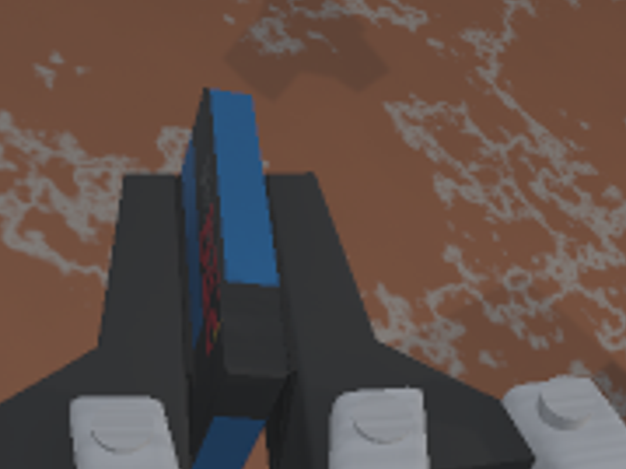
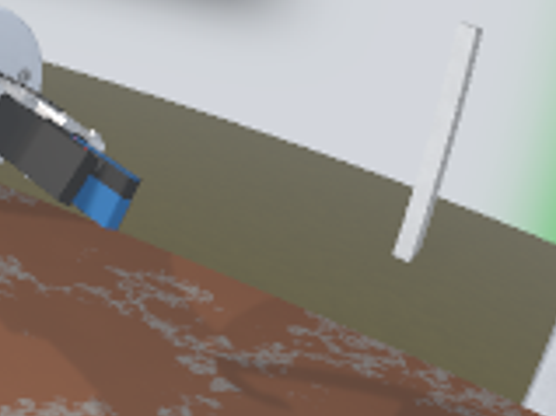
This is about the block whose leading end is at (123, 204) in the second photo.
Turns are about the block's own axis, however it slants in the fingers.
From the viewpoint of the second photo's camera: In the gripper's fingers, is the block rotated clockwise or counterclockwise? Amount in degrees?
10 degrees counterclockwise

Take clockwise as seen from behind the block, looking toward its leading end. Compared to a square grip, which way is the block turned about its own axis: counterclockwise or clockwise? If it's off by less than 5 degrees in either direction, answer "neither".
Clockwise
